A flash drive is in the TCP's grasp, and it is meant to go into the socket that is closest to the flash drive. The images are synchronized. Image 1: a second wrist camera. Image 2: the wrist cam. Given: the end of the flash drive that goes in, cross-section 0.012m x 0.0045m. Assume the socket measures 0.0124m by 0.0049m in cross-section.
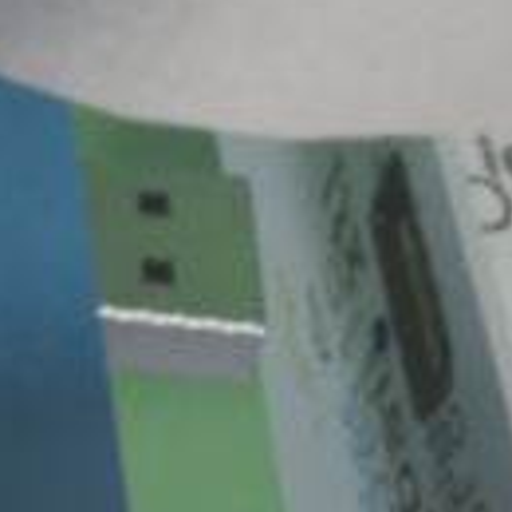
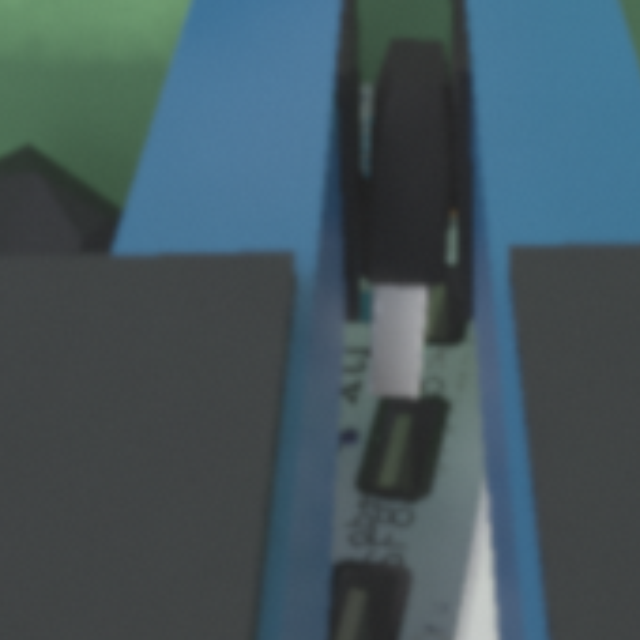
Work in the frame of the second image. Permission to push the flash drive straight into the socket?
No. Swing the flash drive's tail end 6° to the left and 6° nearer to the camera, pivoting on its tip. Twist it 10° clockwise, as seen from its tail end. Move the flash drive 0.7 mm to the right and 1.7 mm nearer to the camera. Then slide it straight in.

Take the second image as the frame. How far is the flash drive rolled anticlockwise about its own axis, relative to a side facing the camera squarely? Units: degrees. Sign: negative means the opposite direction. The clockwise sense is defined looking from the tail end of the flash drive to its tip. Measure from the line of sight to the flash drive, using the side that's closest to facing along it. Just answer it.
2

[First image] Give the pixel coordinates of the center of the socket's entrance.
(408, 285)

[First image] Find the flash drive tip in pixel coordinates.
(249, 276)

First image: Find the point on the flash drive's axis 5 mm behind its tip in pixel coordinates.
(160, 266)

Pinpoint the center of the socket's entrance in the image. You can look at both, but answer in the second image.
(404, 443)

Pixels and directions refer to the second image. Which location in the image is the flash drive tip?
(394, 361)

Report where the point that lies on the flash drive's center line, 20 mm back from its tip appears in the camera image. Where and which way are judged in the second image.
(409, 166)

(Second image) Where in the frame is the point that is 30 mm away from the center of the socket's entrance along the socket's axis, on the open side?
(396, 169)

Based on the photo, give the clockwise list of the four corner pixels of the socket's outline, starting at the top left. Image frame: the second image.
(390, 398), (440, 402), (419, 492), (366, 487)

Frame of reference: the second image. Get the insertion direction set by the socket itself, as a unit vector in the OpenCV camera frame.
[0.02, 0.92, 0.39]

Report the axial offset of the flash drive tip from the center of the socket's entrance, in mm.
8.2

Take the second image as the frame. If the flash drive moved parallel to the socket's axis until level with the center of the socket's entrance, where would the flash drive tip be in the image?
(396, 431)

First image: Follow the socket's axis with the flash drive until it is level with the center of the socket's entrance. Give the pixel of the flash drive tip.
(398, 271)

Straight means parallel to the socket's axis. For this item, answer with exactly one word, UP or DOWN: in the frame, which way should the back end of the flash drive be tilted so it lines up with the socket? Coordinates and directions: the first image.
DOWN

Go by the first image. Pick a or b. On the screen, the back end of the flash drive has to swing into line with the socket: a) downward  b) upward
a
